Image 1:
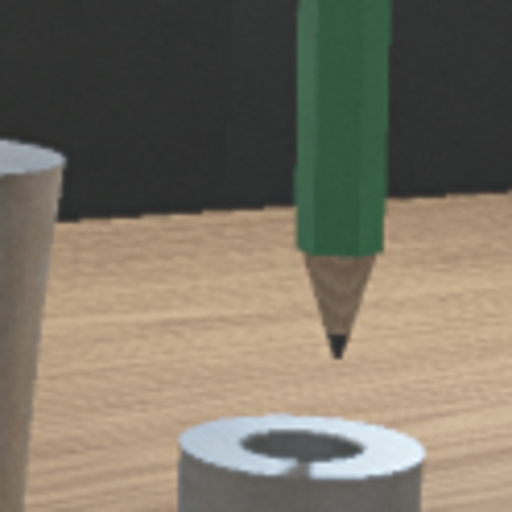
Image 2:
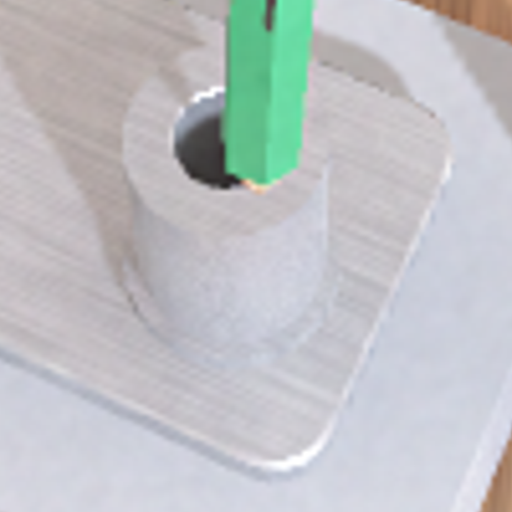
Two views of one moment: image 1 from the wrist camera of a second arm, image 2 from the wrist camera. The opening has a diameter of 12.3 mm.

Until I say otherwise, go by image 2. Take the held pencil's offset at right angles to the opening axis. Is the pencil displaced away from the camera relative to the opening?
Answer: No
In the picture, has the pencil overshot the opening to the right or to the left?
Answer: It has overshot to the right.
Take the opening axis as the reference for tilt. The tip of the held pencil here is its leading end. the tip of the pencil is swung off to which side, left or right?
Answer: left
